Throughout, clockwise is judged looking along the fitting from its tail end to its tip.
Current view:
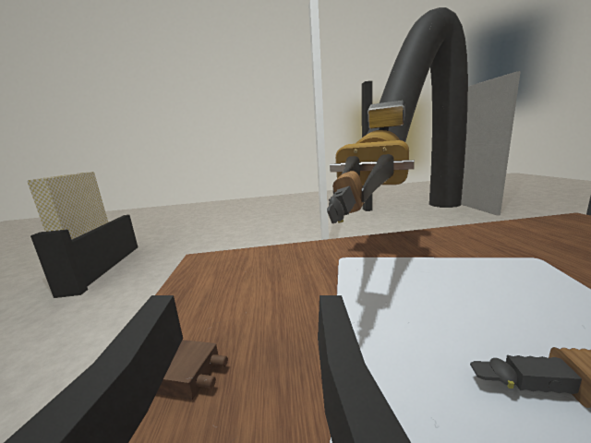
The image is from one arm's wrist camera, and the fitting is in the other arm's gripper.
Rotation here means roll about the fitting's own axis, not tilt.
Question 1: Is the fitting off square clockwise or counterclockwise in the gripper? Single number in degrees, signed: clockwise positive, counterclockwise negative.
18

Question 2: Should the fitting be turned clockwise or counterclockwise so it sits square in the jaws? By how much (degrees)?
counterclockwise, 18°
